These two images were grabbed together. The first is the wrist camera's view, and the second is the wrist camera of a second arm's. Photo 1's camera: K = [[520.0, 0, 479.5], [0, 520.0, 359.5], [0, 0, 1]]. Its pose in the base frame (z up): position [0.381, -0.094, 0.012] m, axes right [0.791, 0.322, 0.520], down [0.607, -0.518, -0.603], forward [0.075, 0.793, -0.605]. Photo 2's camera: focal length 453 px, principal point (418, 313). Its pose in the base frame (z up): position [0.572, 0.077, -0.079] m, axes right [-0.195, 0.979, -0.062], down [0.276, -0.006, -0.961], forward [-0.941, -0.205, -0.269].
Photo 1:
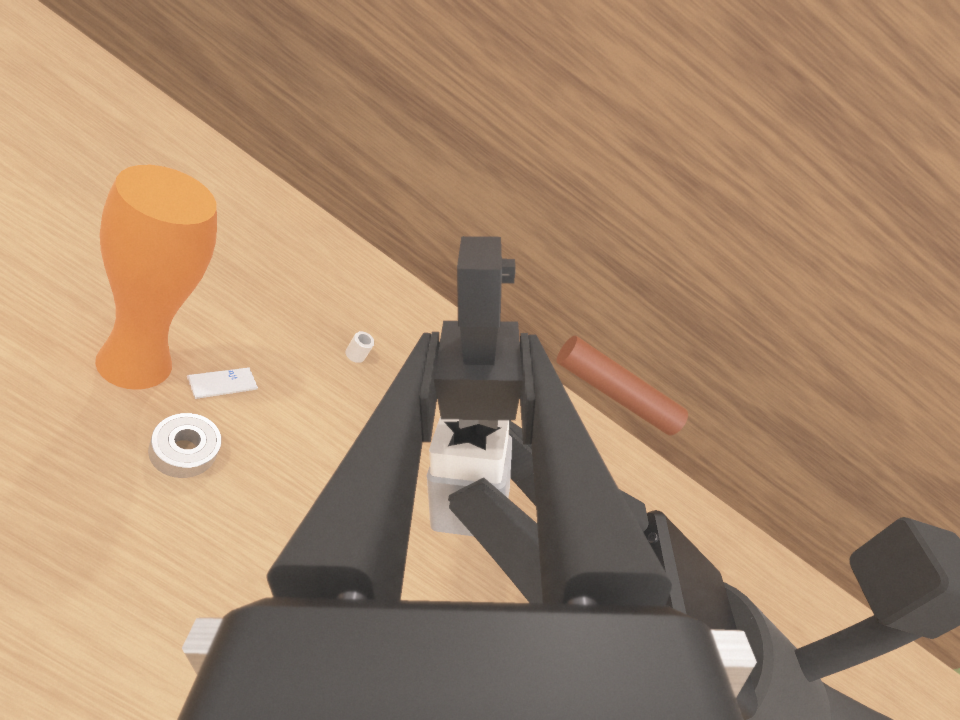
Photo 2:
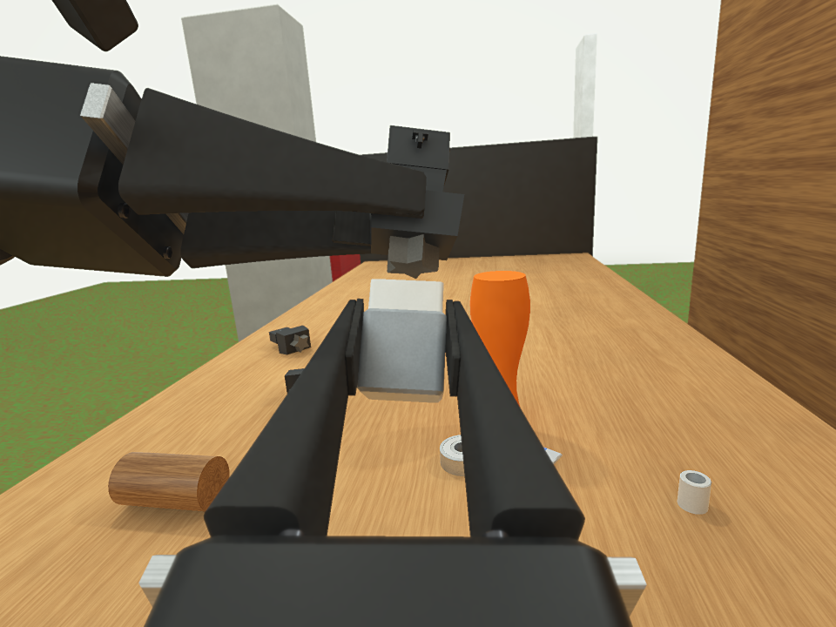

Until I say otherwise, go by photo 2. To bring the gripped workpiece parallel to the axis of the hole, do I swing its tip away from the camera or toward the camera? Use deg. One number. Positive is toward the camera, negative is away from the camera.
0.2
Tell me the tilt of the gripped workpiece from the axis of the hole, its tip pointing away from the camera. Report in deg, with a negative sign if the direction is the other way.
0.2
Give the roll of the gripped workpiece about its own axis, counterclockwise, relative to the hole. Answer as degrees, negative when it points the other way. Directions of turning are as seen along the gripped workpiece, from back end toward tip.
7.5
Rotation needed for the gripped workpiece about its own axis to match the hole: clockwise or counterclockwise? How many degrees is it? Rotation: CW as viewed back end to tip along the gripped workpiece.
clockwise, 7.5 deg
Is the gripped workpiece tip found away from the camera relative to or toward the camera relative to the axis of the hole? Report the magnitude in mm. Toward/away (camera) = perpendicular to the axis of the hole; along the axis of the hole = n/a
toward, 2.8 mm
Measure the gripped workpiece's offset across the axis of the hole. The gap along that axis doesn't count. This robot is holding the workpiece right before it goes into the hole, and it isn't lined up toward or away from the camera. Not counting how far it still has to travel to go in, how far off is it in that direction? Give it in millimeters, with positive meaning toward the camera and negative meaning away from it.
+2.8 mm
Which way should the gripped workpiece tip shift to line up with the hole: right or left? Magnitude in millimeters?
left, 0.1 mm
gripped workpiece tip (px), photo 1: (479, 413)
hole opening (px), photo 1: (471, 431)
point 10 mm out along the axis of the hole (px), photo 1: (470, 408)
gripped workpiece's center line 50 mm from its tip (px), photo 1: (480, 280)
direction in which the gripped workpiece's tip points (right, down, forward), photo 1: [-0.01, 0.84, 0.55]
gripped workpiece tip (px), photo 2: (410, 269)
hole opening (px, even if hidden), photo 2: (408, 292)
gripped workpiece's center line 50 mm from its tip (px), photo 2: (417, 156)
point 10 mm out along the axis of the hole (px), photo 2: (410, 267)
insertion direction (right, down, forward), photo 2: [-0.05, 0.96, -0.29]
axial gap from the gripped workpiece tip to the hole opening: 8.2 mm
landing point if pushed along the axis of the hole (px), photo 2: (409, 289)
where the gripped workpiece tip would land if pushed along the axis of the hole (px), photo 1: (478, 431)
